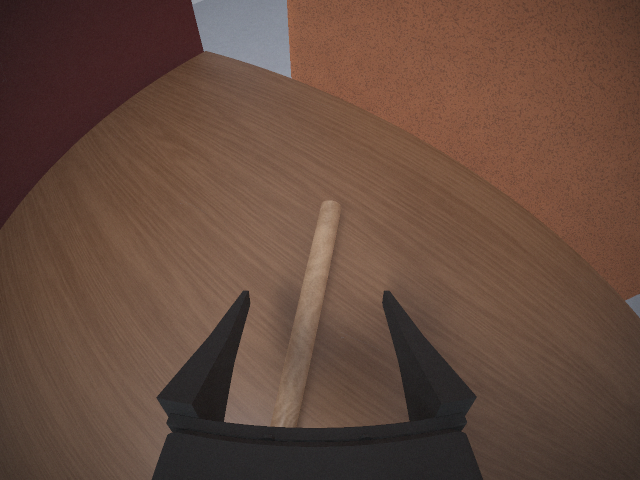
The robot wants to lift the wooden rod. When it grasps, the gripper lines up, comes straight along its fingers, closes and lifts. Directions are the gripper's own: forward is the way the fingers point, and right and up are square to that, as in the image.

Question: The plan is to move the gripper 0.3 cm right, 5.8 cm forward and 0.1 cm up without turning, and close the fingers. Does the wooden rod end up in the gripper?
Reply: Yes.
